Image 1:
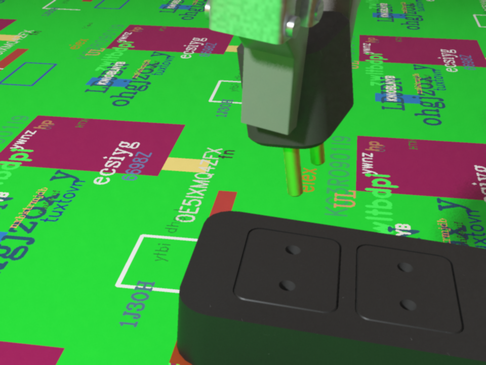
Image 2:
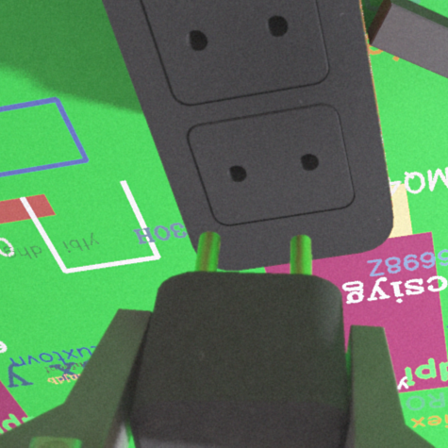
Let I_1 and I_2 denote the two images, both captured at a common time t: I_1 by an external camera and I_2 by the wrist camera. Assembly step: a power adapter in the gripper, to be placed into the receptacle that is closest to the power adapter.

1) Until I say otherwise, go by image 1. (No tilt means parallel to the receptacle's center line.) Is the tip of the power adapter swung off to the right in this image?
Yes.

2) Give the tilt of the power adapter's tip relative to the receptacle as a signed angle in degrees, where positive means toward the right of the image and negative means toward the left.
+12°

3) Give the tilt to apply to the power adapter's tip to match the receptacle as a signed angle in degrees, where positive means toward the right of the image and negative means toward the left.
-12°

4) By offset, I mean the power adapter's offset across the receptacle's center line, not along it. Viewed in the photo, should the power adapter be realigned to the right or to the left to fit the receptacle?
Left

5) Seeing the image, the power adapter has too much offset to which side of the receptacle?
The right

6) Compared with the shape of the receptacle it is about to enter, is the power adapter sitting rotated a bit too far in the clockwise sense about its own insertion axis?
Yes

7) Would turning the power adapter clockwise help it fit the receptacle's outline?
No.

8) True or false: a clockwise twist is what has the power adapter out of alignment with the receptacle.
True
